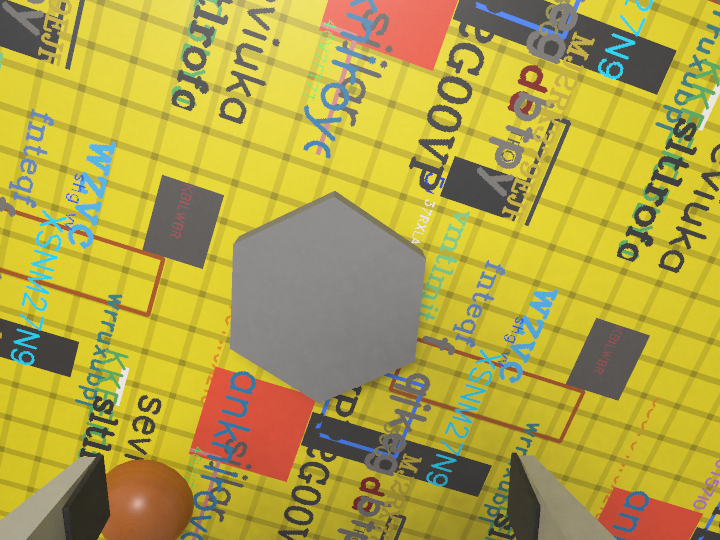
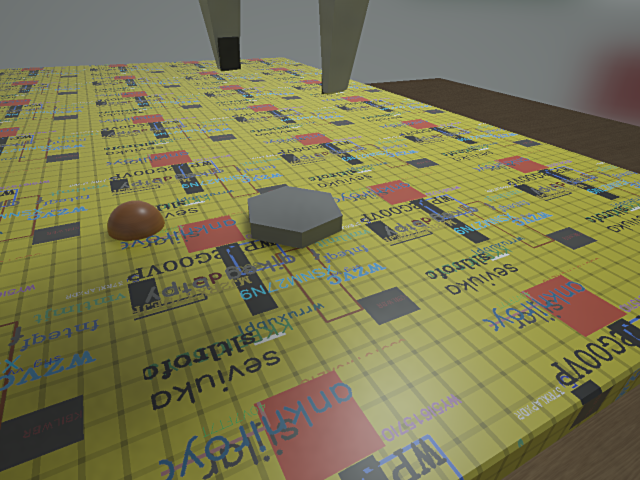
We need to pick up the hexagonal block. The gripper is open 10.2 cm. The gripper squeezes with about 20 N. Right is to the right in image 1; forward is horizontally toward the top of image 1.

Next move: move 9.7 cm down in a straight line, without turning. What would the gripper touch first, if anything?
Nothing
